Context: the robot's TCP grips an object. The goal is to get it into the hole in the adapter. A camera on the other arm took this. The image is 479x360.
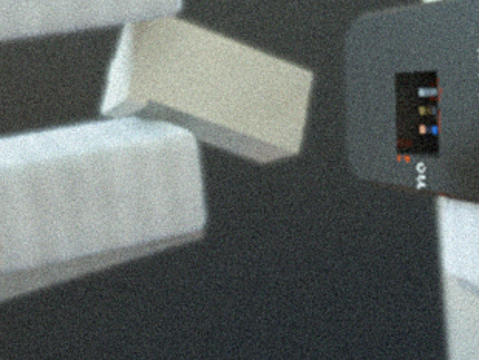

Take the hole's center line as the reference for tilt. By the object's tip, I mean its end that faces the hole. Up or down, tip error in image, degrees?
Down 20°
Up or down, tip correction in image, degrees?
Up 20°
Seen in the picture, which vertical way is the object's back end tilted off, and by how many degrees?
Up, 20°
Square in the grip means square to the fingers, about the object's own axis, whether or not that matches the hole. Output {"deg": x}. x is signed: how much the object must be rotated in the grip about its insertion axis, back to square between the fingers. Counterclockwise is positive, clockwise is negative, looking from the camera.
{"deg": -21}
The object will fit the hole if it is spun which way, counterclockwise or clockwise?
clockwise
